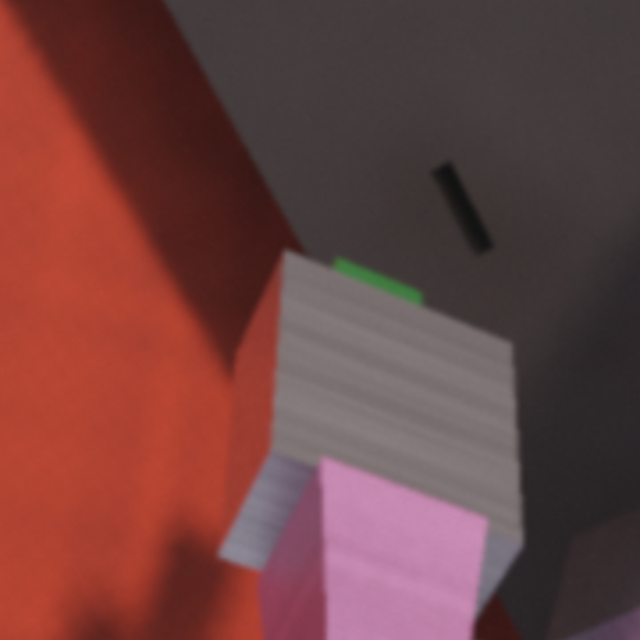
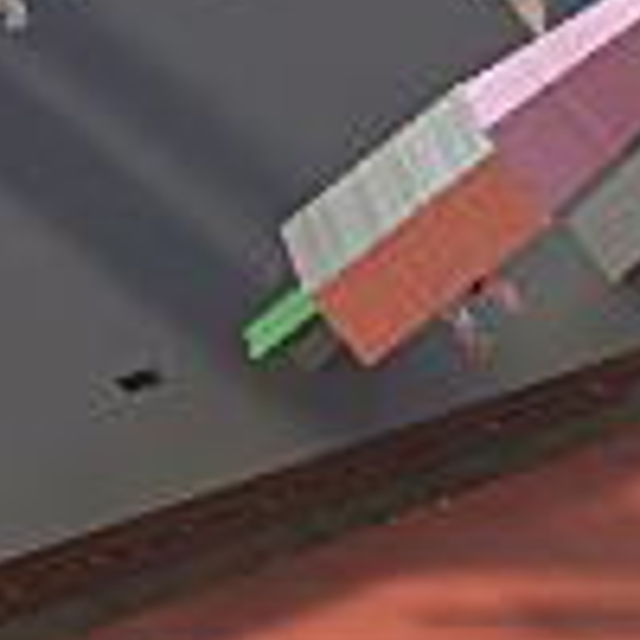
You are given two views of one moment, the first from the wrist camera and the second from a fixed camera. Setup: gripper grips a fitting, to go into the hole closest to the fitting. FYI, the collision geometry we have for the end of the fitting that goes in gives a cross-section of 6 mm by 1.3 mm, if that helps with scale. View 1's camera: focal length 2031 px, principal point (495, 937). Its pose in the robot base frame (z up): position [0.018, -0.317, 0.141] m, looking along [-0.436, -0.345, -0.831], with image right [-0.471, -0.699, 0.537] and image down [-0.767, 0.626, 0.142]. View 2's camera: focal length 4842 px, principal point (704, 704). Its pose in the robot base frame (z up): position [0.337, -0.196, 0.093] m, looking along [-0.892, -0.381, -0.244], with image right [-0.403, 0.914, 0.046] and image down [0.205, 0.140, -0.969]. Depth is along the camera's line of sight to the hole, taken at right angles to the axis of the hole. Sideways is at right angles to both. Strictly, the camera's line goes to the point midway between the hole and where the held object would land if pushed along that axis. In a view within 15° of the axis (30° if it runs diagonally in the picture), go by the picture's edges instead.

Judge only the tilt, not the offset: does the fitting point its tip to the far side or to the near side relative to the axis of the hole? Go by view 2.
Near side

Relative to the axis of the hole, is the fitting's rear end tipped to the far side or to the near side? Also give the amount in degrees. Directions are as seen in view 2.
Far side, 19 degrees
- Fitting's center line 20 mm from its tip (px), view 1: (371, 481)
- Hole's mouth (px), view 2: (140, 380)
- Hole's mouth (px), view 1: (463, 209)
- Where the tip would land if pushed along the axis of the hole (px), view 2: (173, 426)
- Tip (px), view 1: (375, 282)

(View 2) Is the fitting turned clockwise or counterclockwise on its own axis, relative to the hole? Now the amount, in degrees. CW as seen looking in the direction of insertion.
Counterclockwise, 34 degrees

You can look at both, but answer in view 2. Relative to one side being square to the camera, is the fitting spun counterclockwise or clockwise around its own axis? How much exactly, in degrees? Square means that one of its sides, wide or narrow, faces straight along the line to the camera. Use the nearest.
Unclear from this view: probably between 11 degrees clockwise and 30 degrees counterclockwise. A closer look or another angle would help.
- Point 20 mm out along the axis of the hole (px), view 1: (414, 295)
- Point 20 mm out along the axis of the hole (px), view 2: (299, 229)
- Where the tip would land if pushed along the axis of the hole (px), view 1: (401, 239)

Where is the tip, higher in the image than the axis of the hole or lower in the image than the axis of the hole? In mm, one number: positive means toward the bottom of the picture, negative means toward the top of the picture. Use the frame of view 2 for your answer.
4.5

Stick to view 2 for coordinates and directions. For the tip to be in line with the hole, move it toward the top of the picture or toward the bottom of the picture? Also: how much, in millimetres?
Up, 4.5 mm
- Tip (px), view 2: (254, 349)
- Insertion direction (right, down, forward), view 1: [0.13, -0.55, 0.83]
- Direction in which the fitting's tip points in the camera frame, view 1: [-0.03, -0.77, 0.63]
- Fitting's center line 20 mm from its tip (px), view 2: (448, 197)
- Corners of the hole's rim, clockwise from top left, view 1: (429, 171), (450, 160), (495, 247), (475, 258)

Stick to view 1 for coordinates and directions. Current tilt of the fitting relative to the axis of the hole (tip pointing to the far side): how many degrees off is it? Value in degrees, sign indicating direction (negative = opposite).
-10

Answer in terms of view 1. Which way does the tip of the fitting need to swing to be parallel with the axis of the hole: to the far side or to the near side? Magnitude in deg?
Far side, 10 degrees

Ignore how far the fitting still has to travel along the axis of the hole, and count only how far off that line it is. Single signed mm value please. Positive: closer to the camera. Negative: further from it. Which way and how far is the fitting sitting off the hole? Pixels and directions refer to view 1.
-4.0
